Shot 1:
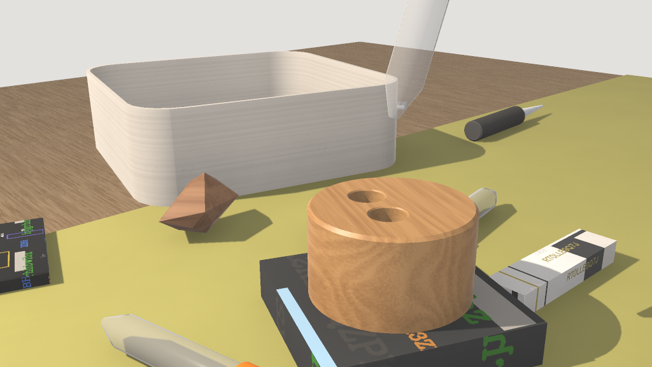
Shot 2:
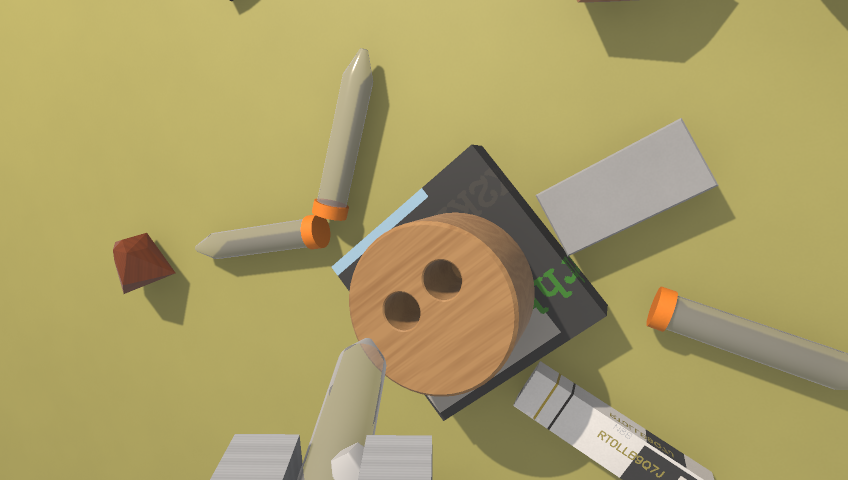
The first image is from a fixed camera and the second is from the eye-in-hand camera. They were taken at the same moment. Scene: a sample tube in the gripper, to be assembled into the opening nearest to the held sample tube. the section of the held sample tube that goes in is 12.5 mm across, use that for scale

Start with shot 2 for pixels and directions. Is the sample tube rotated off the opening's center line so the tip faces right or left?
left
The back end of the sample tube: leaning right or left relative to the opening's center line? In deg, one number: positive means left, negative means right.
-18.1
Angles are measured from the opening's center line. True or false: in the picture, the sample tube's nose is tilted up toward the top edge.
True
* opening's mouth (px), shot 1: (388, 213)
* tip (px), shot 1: (393, 118)
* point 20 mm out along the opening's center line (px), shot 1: (389, 156)
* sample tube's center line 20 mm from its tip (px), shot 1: (411, 57)
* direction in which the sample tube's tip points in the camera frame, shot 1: [-0.28, 0.96, 0.10]
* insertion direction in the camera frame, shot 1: [0.00, 0.94, 0.33]
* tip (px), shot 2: (367, 342)
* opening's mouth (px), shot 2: (401, 311)
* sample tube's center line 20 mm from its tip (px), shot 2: (356, 384)
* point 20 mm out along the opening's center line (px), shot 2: (375, 328)
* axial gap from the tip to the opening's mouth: 31.8 mm
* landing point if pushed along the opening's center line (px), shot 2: (410, 312)
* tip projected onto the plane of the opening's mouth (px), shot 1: (390, 210)
